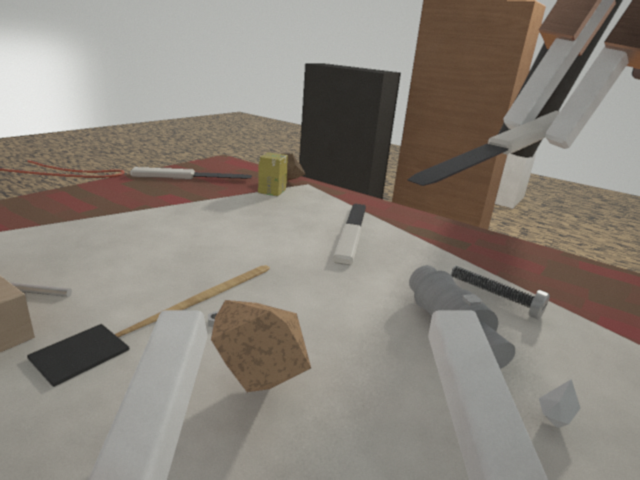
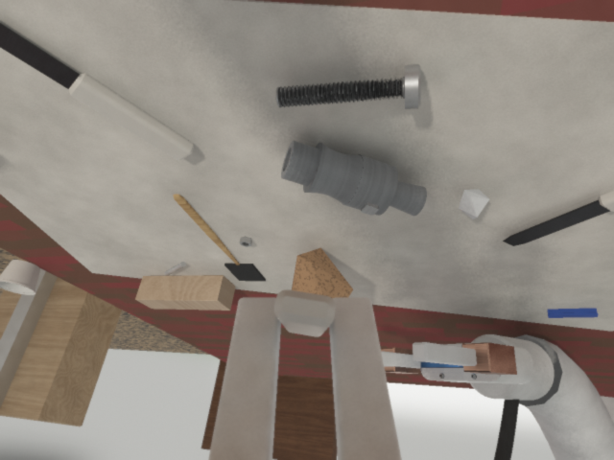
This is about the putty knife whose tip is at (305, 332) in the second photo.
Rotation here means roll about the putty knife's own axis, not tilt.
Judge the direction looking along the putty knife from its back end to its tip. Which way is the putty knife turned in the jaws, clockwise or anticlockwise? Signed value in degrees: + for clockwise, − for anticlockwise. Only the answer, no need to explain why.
9.2
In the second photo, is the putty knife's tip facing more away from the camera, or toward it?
away
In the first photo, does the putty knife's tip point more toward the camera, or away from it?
toward
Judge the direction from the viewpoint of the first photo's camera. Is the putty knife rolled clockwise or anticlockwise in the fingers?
anticlockwise
